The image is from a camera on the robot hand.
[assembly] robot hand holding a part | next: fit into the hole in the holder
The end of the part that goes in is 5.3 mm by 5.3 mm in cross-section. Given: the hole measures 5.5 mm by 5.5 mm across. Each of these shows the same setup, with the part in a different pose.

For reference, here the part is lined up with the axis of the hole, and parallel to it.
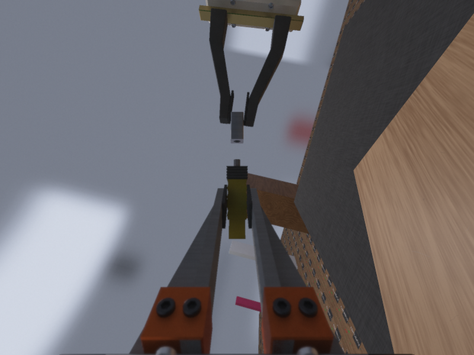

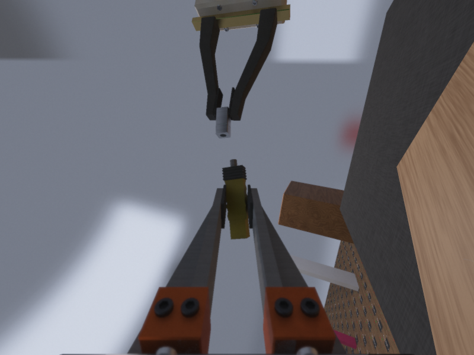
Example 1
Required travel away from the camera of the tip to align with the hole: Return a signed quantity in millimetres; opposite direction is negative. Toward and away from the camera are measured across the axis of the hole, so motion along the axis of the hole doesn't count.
2.6
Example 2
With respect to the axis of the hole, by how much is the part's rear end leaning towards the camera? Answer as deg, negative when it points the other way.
-3
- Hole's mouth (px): (223, 135)

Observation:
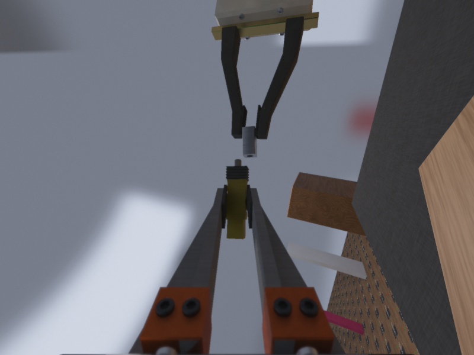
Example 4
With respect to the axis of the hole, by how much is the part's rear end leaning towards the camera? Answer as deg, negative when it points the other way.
1
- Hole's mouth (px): (249, 156)

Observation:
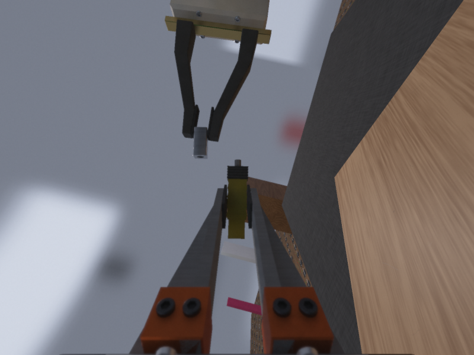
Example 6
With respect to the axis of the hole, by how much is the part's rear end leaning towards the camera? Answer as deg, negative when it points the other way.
2
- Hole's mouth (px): (200, 156)

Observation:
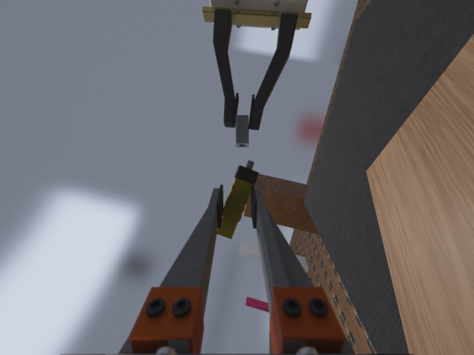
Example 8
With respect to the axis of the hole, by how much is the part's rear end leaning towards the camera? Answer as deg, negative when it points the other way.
-6
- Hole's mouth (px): (242, 145)

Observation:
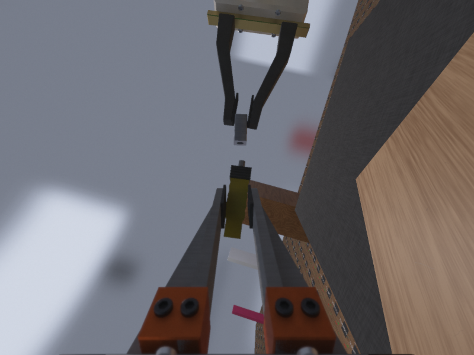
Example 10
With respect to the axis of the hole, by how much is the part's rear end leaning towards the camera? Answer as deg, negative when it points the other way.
5
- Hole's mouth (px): (240, 143)

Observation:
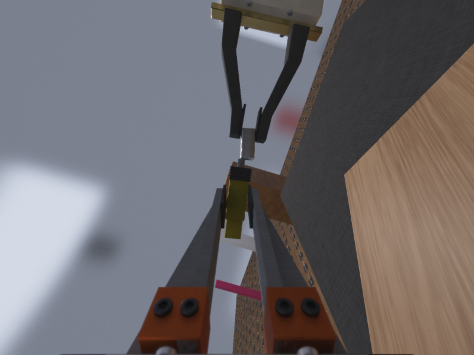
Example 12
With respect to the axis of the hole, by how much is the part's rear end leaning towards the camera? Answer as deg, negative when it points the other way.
-8
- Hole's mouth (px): (246, 159)
